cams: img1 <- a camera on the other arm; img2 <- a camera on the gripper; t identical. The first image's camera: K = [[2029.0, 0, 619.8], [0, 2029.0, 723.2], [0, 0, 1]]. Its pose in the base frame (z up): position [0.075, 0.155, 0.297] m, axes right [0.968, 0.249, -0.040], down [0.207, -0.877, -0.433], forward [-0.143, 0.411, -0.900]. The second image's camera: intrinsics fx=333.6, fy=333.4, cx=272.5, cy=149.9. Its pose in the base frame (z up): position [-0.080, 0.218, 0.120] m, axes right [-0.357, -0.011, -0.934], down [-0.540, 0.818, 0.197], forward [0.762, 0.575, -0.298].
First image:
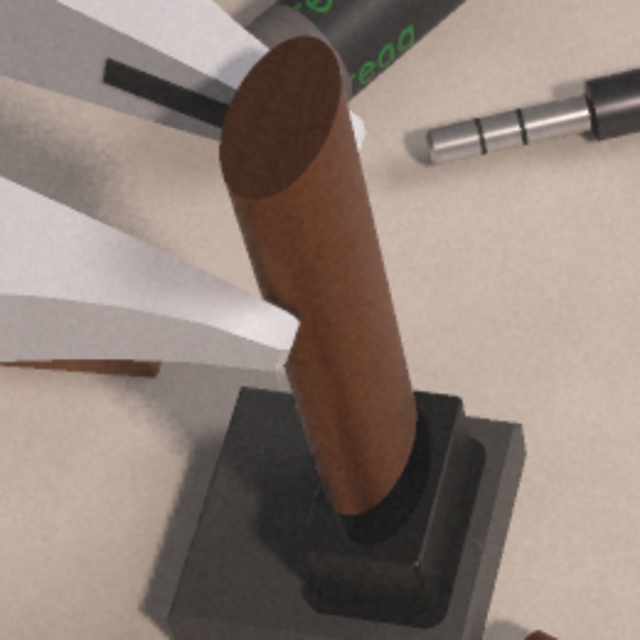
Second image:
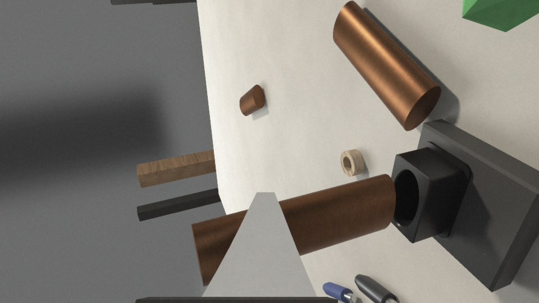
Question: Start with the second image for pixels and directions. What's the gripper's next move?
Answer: Move the gripped peg 1 mm toward the bottom of the picture and 1 mm further from the camera. Then push it straight in.
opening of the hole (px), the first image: (383, 470)
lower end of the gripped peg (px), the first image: (369, 442)
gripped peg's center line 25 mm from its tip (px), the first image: (341, 339)
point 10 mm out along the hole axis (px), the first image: (373, 433)
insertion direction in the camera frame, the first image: [0.04, 0.43, 0.90]
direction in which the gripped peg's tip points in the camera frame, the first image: [0.04, 0.43, 0.90]
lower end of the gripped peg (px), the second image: (382, 202)
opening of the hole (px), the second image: (403, 199)
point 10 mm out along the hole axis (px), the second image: (381, 205)
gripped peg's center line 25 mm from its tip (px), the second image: (321, 220)
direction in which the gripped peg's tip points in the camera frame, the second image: [0.93, -0.20, 0.30]
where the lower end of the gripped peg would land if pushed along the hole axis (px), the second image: (405, 196)
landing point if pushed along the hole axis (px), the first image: (379, 480)
